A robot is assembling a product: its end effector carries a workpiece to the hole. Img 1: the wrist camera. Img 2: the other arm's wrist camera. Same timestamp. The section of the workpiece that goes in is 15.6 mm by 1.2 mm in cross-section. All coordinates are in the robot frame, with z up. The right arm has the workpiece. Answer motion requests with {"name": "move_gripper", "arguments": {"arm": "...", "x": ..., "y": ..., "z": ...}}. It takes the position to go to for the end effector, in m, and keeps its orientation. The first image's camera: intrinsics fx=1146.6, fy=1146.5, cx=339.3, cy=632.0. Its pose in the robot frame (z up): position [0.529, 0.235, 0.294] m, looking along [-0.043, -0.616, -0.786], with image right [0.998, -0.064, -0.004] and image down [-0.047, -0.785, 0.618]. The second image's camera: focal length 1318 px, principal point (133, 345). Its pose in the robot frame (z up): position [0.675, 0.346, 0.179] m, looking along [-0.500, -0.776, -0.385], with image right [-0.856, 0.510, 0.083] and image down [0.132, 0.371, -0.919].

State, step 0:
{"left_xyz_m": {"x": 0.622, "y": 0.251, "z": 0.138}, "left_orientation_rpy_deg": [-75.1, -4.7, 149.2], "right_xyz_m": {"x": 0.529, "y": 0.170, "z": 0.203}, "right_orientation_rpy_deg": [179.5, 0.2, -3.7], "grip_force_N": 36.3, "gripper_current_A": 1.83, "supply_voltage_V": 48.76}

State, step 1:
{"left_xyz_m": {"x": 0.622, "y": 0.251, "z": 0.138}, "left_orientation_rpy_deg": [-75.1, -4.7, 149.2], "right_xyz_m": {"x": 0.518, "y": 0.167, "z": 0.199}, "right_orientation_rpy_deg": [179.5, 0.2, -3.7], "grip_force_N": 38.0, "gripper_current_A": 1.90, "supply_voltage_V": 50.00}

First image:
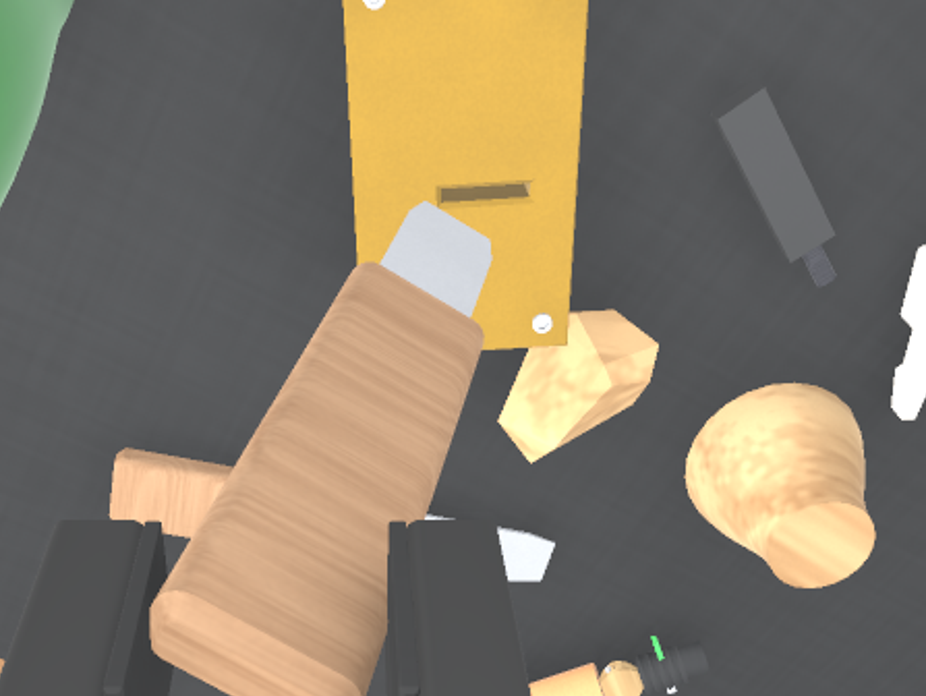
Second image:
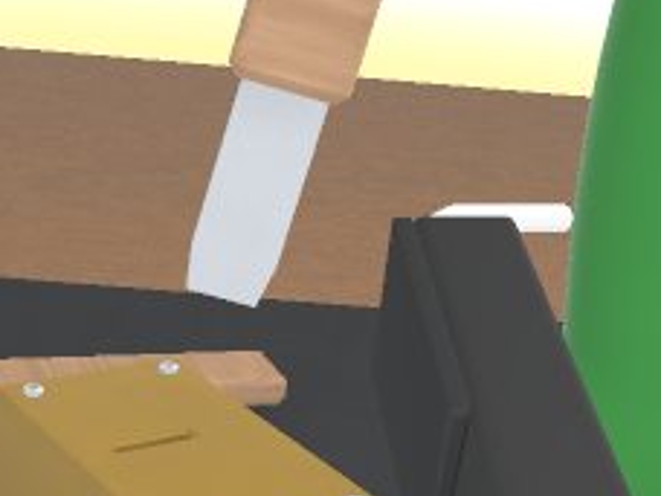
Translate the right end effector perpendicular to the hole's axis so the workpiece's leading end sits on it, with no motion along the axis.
{"name": "move_gripper", "arguments": {"arm": "right", "x": 0.526, "y": 0.162, "z": 0.199}}
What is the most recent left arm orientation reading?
[-75.1, -4.7, 149.2]
